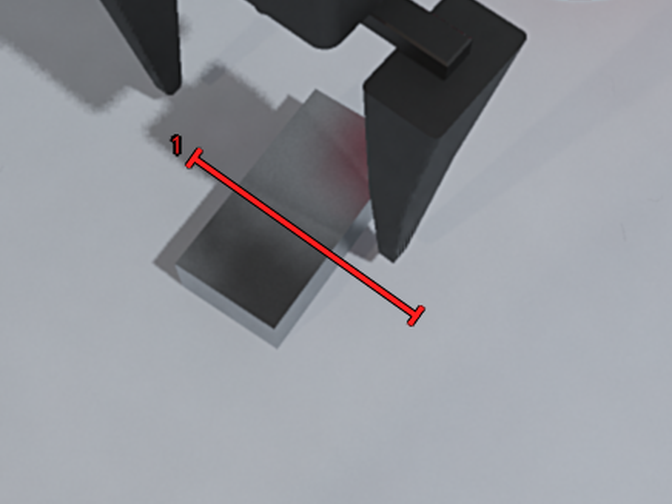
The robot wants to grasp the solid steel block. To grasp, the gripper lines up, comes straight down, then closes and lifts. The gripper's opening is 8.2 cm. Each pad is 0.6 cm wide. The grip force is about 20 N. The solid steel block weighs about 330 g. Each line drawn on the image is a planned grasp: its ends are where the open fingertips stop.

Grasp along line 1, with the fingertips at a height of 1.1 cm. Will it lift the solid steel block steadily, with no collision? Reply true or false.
true
